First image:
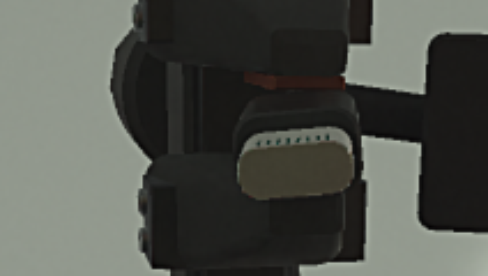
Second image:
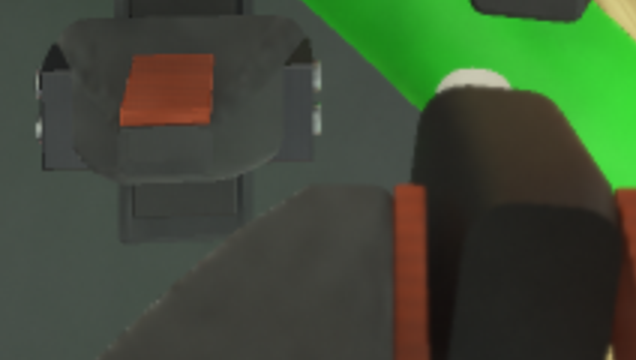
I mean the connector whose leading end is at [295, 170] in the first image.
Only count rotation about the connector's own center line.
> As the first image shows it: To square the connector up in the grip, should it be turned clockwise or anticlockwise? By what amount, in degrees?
Clockwise, 6 degrees
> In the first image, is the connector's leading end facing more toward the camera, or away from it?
Toward
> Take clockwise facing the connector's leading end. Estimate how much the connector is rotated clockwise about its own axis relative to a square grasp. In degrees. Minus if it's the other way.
-6
